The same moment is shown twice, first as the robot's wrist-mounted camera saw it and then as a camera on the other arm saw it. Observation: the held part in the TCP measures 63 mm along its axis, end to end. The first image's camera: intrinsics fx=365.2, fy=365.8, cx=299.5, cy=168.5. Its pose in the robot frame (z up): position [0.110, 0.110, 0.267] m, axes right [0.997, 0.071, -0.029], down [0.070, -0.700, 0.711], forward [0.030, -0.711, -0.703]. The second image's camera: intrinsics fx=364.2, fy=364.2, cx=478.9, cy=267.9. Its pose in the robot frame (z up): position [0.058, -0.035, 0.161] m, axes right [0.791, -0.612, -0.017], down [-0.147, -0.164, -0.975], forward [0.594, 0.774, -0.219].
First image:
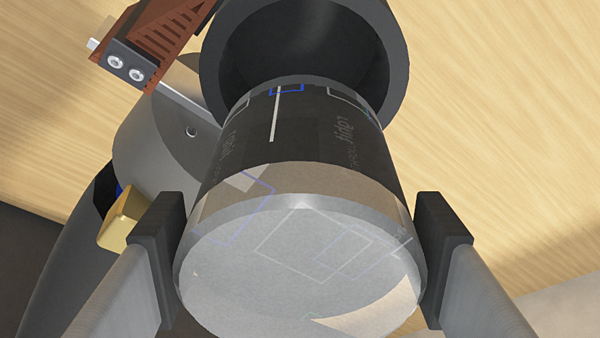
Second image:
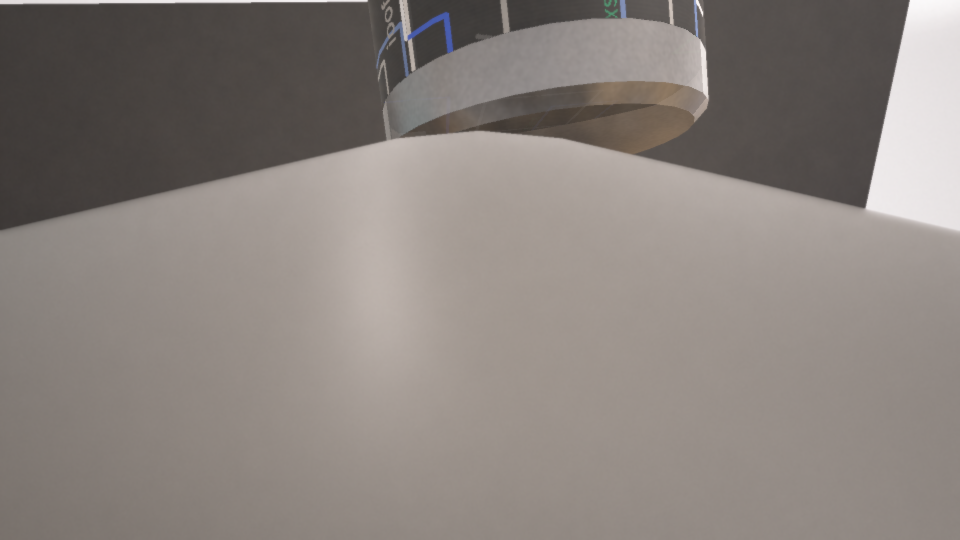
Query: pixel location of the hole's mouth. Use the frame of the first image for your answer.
(304, 86)

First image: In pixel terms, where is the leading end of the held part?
(302, 149)

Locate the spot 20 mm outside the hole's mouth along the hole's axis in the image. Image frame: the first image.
(304, 119)

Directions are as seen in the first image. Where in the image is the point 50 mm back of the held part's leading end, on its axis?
(300, 253)

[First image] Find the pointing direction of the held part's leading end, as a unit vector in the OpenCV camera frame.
[0.01, -0.59, 0.81]

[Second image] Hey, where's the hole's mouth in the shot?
(477, 210)

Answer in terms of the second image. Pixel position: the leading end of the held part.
(537, 154)

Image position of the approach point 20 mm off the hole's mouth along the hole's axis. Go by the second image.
(475, 125)

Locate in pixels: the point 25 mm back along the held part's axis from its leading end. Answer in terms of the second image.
(525, 26)

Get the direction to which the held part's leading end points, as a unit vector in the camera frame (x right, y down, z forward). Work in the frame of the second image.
[0.11, 0.99, 0.09]

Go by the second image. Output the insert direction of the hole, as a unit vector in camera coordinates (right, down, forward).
[0.02, 0.99, 0.17]

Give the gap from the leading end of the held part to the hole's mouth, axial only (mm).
11 mm

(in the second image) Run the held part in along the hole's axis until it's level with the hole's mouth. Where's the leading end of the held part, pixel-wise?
(537, 209)

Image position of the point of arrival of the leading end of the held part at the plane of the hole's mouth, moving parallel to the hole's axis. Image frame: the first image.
(301, 131)

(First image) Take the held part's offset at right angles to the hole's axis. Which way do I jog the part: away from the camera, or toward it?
toward

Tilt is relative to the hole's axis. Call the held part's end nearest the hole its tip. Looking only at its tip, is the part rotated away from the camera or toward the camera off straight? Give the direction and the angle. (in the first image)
Away from the camera, 7°

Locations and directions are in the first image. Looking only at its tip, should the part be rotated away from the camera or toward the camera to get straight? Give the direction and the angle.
Toward the camera, 7°
